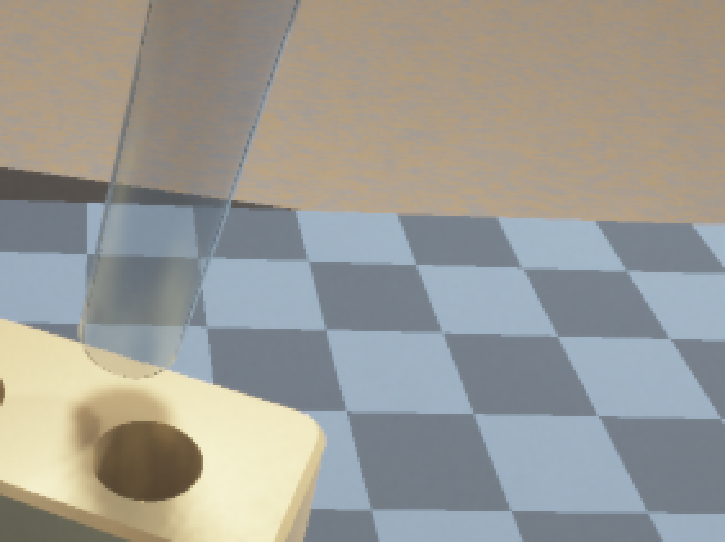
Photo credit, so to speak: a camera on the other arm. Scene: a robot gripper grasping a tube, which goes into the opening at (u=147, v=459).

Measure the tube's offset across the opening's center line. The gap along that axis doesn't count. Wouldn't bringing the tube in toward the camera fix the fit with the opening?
Yes
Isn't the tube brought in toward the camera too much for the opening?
No
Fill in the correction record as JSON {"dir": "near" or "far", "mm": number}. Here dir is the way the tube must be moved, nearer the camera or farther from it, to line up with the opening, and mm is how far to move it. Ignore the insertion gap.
{"dir": "near", "mm": 14.5}
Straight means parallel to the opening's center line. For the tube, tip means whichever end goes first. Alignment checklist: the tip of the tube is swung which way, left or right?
left
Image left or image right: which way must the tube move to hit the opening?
Image right
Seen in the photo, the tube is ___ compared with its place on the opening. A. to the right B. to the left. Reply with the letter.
B
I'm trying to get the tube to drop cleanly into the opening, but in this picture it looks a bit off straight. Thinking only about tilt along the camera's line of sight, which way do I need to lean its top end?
Away from the camera
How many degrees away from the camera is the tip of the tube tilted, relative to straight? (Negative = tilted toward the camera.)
13°
